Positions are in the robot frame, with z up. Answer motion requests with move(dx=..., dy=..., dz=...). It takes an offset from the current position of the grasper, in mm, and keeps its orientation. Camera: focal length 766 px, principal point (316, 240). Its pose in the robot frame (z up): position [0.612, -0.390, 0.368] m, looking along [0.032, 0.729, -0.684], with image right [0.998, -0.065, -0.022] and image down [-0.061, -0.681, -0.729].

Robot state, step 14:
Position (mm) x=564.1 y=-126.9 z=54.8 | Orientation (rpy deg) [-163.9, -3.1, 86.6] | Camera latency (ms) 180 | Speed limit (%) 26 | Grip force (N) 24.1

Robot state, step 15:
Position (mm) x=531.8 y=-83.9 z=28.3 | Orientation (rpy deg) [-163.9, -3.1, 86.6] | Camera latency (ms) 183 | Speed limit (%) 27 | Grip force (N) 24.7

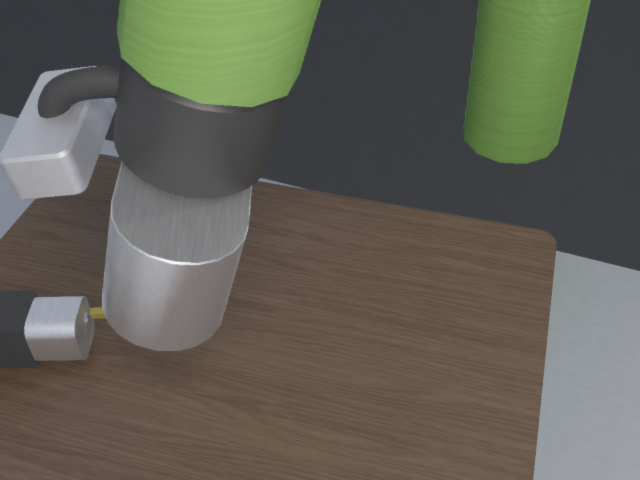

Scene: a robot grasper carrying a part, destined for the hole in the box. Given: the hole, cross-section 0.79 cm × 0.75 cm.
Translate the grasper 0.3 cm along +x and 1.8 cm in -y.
move(dx=3.0, dy=-18.0, dz=0.0)
